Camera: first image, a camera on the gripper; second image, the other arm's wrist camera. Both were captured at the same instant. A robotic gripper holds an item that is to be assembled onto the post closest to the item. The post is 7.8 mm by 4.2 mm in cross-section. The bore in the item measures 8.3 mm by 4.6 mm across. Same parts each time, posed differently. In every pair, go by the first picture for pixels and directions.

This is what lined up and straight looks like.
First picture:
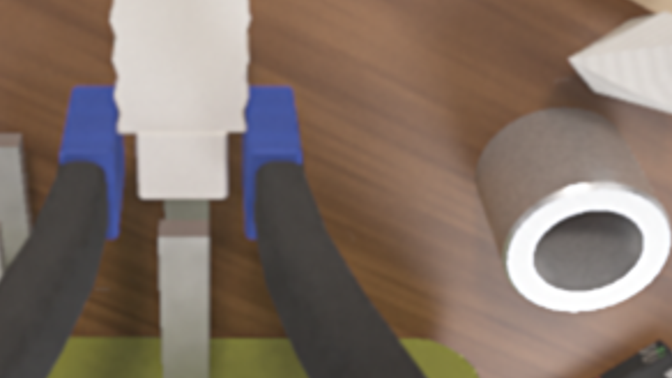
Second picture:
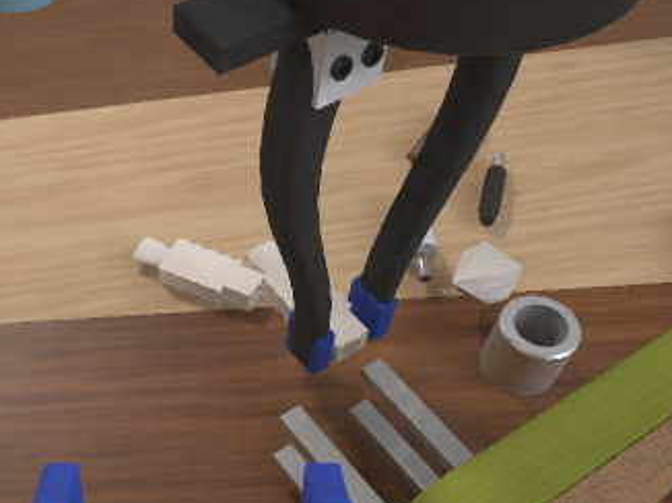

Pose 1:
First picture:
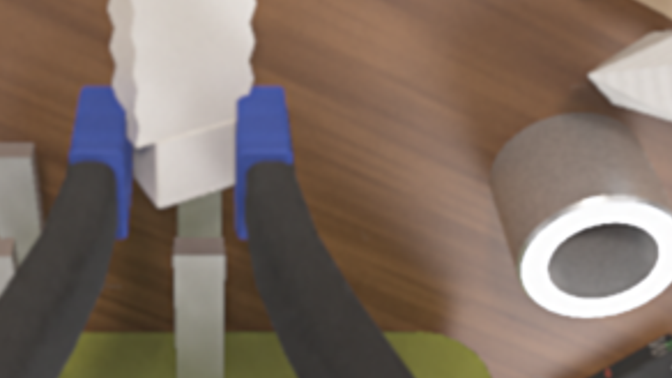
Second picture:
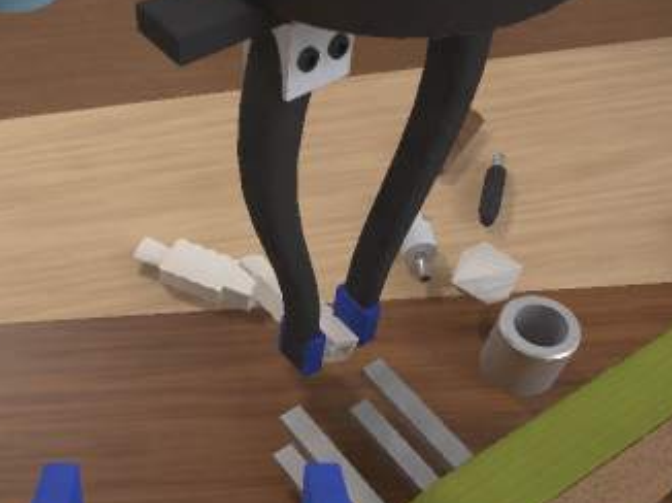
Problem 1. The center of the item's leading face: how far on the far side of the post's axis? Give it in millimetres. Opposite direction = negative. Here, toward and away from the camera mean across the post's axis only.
2.7
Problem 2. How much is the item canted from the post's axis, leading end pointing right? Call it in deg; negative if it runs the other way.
0
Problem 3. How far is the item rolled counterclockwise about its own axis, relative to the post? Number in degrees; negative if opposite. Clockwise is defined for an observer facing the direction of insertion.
27
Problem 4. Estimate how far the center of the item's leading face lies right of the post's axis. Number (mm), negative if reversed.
-2.1
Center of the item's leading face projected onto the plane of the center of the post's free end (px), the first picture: (185, 234)
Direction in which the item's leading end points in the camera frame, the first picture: [0.01, 0.84, 0.54]
